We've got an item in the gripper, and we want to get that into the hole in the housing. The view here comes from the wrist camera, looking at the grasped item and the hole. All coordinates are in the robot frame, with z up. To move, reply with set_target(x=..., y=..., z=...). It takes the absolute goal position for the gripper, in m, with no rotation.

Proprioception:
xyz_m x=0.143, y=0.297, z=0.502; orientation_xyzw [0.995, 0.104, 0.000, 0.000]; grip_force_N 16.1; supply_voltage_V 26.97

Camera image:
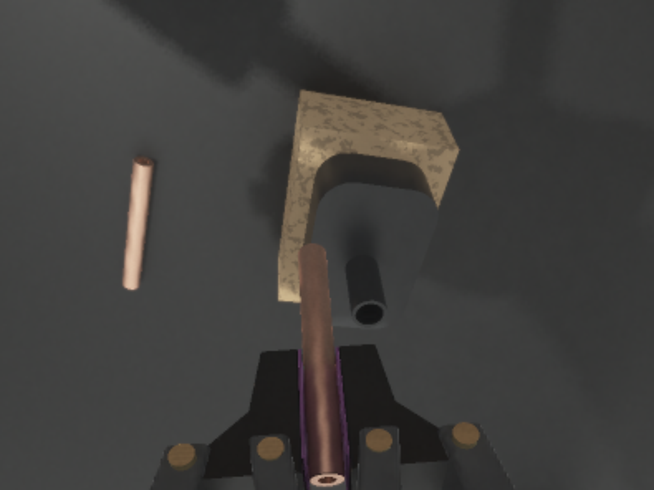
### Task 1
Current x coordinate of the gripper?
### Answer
0.143

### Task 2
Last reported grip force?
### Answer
16.1 N
